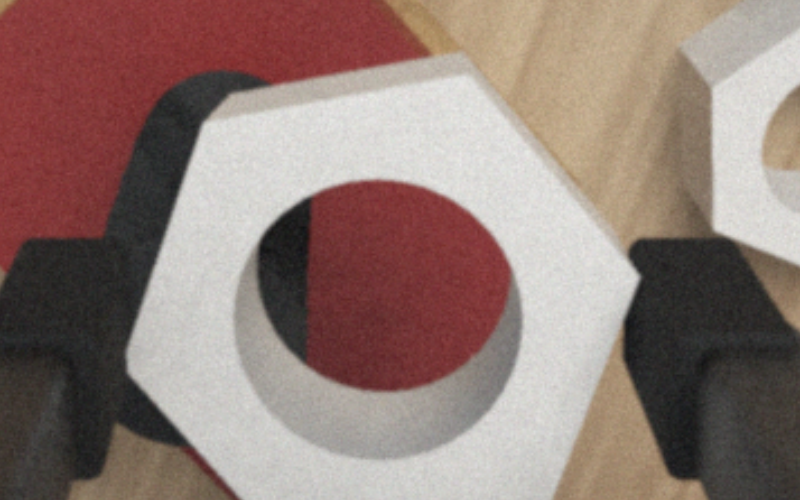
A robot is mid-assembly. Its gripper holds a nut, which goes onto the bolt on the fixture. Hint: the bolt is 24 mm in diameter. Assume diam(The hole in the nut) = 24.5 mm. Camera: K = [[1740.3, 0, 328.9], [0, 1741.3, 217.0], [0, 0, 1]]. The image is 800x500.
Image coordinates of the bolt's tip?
(188, 347)
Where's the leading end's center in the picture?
(383, 269)
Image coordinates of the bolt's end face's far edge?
(184, 444)
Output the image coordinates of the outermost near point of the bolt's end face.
(193, 245)
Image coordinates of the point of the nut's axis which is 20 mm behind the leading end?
(377, 320)
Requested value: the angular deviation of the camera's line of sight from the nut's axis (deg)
13°
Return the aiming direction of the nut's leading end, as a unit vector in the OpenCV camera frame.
[0.05, -0.19, 0.98]
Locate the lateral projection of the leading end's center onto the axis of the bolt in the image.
(186, 361)
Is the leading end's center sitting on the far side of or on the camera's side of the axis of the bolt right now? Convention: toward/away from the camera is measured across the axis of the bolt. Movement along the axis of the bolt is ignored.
Camera's side
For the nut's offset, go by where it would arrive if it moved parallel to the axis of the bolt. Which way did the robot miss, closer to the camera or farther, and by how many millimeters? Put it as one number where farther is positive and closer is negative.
-10.9 mm
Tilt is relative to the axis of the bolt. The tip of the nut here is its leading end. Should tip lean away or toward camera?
toward
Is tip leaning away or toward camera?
away
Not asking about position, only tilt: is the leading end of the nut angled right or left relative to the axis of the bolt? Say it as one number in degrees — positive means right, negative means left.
+4
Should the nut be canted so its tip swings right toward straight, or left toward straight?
Left
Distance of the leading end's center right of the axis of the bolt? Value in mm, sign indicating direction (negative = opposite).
+18.5
